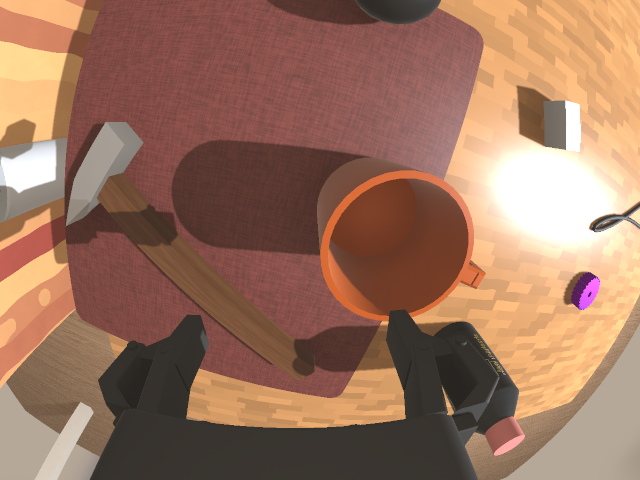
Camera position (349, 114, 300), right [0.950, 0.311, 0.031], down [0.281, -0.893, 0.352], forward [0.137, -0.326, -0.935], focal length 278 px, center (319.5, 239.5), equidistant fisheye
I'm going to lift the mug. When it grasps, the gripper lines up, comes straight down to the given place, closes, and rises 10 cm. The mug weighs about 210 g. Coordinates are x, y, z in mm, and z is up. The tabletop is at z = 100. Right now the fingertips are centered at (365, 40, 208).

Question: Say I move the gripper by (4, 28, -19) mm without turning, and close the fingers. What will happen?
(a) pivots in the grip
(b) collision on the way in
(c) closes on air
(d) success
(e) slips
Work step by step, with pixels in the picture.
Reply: Open fingertips: (234, 261) and (410, 254)
Their height above the table: 89 mm
Way in: clear.
Between the pads: nothing. They close 6 mm short of it.
Answer: c

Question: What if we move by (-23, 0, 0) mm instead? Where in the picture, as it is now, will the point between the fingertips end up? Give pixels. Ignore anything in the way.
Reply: (241, 317)
